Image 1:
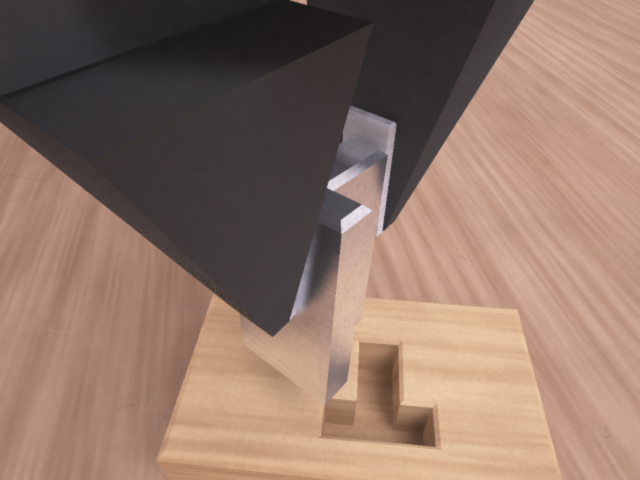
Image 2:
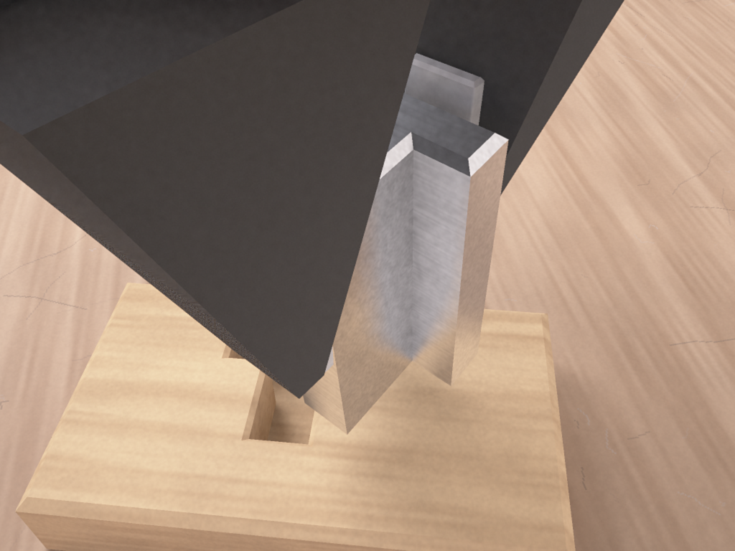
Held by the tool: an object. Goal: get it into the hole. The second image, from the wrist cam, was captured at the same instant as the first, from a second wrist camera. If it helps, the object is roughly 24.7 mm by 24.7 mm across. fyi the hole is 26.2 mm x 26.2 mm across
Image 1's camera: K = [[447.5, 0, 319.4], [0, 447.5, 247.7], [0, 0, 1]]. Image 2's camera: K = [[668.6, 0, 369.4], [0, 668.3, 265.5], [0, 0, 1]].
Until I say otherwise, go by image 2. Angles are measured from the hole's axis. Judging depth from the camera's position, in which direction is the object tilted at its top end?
Toward the camera's position
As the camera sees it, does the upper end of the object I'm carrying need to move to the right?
Yes
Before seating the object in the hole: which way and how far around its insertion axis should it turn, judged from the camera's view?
counterclockwise 34°
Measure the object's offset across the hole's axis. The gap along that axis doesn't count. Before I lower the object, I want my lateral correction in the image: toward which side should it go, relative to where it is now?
The left.
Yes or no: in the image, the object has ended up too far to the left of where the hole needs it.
No
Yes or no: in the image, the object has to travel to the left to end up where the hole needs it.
Yes
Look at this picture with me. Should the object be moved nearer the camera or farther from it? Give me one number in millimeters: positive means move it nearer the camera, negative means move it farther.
-7.4 mm
